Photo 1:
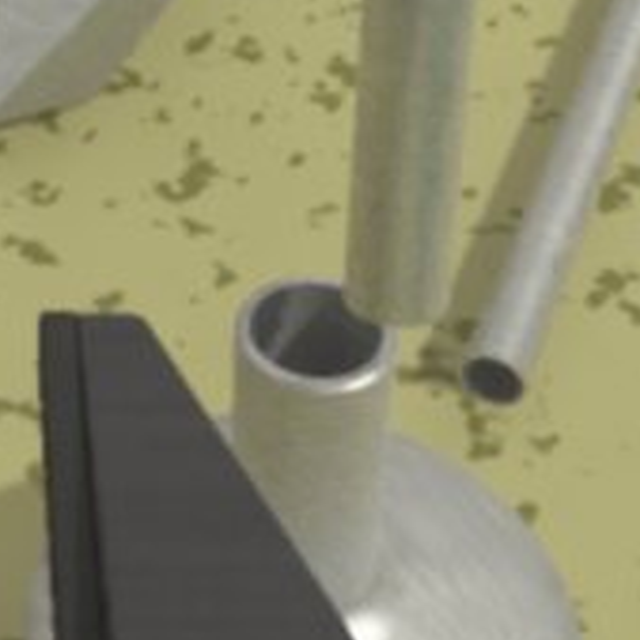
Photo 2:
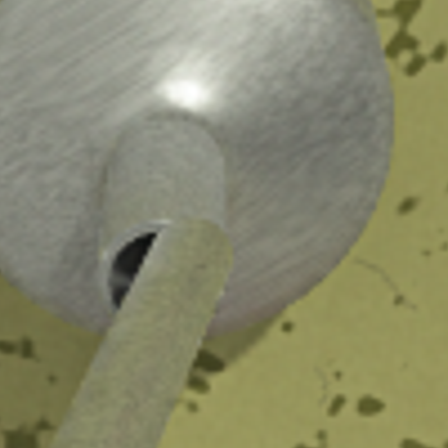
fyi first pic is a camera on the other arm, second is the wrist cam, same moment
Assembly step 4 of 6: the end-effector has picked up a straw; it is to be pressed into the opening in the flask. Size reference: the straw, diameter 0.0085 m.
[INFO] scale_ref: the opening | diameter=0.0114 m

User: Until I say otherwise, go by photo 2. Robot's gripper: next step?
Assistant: Swing the straw's tail end 9.9° right, pivoting on its tip. Shift the straw 3.1 mm left and 5.9 mm to the far side. Then slide it straight in.
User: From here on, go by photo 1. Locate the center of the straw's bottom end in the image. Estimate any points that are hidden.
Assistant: (395, 297)
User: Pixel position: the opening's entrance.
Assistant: (315, 329)
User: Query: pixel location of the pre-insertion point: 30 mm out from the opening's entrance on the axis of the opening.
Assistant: (334, 52)
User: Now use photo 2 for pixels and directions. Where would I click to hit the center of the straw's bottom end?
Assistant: (191, 256)
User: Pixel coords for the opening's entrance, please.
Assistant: (161, 281)
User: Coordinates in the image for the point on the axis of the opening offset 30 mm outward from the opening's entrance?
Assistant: (156, 411)
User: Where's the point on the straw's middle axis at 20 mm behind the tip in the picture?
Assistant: (154, 338)
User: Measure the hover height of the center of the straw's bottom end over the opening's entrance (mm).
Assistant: 7.1 mm
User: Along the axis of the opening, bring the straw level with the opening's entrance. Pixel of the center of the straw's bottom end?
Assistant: (192, 228)
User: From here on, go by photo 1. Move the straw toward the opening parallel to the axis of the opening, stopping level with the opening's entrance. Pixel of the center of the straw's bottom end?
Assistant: (389, 357)
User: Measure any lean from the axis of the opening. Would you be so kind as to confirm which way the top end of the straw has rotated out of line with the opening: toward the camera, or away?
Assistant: Away
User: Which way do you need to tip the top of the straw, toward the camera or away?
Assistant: toward
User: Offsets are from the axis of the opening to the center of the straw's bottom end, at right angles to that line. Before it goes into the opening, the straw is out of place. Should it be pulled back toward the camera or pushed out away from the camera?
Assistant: Pushed out
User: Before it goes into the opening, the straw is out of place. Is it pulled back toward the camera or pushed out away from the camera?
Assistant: Pulled back
